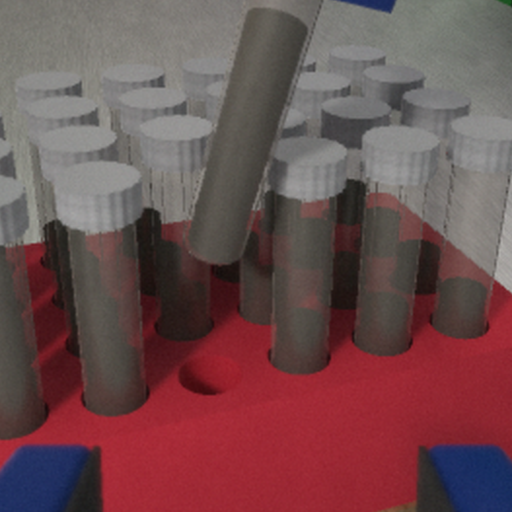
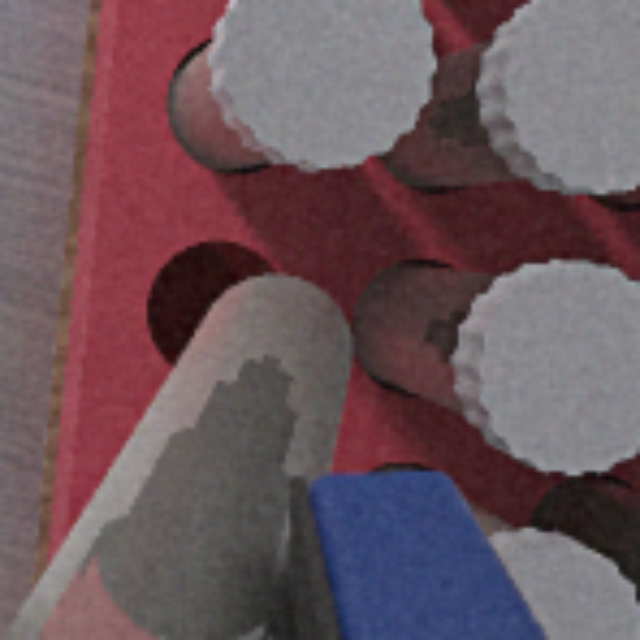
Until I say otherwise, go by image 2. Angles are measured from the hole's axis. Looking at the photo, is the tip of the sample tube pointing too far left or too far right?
It's pointing too far right.
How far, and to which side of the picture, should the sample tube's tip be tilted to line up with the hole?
13.9° to the left
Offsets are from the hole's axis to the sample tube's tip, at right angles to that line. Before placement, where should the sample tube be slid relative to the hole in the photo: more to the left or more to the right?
It should be slid more to the left.
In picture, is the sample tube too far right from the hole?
Yes
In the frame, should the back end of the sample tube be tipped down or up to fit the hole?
up
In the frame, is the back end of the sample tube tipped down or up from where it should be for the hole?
down
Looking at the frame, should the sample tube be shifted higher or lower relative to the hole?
Higher
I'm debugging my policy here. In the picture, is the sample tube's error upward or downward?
Downward
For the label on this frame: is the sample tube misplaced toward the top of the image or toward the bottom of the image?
Bottom
